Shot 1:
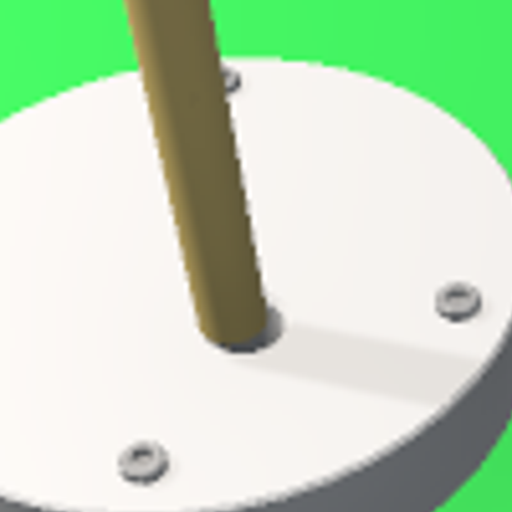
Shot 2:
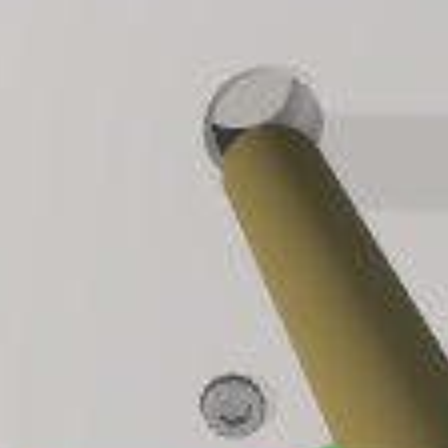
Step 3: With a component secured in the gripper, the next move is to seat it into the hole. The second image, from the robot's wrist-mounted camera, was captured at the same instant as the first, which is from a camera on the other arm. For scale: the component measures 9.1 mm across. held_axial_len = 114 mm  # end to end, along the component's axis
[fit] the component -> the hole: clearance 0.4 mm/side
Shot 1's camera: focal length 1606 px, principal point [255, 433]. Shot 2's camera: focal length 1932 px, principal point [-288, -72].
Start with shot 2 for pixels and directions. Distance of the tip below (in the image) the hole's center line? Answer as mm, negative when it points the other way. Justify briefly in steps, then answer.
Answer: Tip at [272, 172], hole at [270, 128]
Gap along the axis ≈ 3.1 mm
Pushed straight in, it lands at [266, 160]
Its miss has a component of 32.6 px toward the bottom of the picture
Scale that way ≈ 10.51 px/mm
Offset = 32.6 / 10.51 = 3.1 mm
Answer: +3.1
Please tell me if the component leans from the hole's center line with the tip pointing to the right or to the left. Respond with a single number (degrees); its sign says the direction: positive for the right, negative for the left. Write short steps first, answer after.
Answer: Tip at [272, 172]
50 mm back along its center line: [406, 427]
If it were straight, that would be at [430, 434]
The difference has a component of 25.1 px to the left
At about 15.97 px/mm, that's 25.1 / 15.97 = 1.6 mm
Its tail end leans asin(1.6 / 50) = 2° that way, so its tip points to the right
Answer: +2
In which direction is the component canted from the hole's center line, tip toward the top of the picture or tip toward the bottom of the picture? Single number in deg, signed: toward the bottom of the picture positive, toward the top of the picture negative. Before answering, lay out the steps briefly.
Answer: Tip at [272, 172]
50 mm back along its center line: [406, 427]
If it were straight, that would be at [430, 434]
The difference has a component of 6.1 px toward the top of the picture
At about 14.39 px/mm, that's 6.1 / 14.39 = 0.4 mm
Its tail end leans asin(0.4 / 50) = 0° that way
Answer: 0
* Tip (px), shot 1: [233, 319]
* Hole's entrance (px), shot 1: [246, 321]
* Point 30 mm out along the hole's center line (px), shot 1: [215, 136]
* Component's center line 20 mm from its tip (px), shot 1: [207, 196]
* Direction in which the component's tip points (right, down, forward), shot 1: [0.14, 0.68, 0.72]
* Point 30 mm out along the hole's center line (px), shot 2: [349, 253]
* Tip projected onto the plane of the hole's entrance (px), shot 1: [236, 337]
